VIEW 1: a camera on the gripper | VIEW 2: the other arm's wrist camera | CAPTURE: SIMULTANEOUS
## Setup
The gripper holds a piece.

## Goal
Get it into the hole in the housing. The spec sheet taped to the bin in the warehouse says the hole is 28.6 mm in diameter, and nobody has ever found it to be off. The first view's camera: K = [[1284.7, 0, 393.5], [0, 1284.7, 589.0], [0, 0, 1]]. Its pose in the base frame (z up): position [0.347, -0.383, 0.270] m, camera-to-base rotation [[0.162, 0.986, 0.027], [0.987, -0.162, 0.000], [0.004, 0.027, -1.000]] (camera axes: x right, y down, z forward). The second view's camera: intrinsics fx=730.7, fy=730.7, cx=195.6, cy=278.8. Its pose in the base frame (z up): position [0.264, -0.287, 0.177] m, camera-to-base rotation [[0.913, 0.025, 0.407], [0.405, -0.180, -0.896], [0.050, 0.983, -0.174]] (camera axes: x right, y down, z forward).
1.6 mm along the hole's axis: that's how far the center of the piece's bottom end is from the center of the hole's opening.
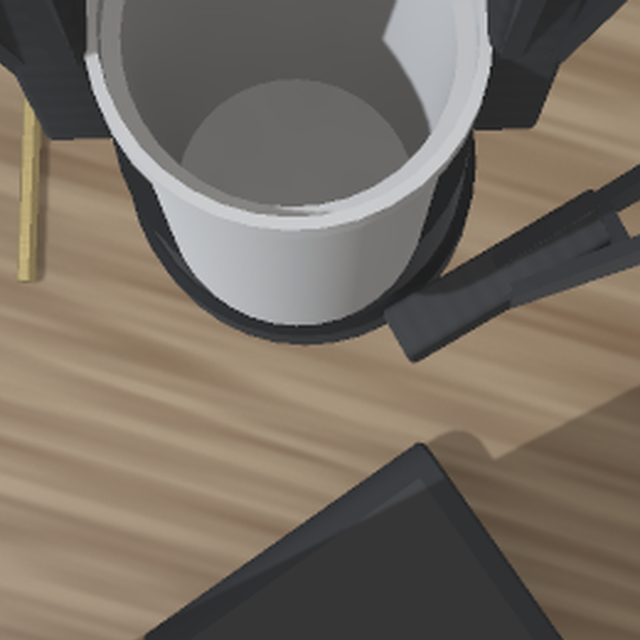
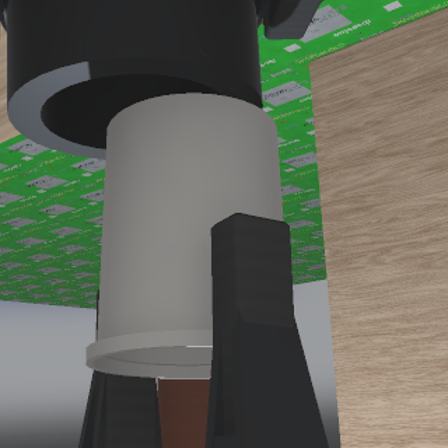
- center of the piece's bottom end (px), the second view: [191, 136]
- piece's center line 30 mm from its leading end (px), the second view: [194, 323]
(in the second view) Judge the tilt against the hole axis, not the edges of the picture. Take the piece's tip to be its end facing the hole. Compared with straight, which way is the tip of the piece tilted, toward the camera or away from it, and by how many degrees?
Away from the camera, 5°
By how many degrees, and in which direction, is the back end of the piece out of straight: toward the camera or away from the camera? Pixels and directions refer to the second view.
5°, toward the camera
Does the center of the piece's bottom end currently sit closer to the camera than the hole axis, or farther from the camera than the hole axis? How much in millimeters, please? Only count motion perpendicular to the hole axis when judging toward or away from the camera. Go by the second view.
farther, 4 mm
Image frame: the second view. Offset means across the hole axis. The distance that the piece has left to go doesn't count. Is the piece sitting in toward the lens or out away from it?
out
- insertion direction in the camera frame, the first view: [-0.01, -0.02, 1.00]
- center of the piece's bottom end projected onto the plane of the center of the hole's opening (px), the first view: [298, 203]
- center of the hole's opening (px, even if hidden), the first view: [292, 112]
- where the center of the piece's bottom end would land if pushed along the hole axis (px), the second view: [191, 126]
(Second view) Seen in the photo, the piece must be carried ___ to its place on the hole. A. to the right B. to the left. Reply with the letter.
B
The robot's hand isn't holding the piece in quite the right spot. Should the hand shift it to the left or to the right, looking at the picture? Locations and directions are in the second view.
It should shift it to the left.
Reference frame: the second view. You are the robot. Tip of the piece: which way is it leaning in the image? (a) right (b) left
a
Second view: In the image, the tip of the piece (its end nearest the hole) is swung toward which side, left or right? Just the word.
right
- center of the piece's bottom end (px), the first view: [297, 199]
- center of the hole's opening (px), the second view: [136, 117]
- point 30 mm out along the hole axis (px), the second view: [144, 314]
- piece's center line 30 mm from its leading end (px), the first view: [291, 65]
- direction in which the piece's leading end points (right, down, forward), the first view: [-0.06, 0.06, 1.00]
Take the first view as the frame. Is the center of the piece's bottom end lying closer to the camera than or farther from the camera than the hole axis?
closer
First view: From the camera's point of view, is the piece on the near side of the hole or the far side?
The near side.
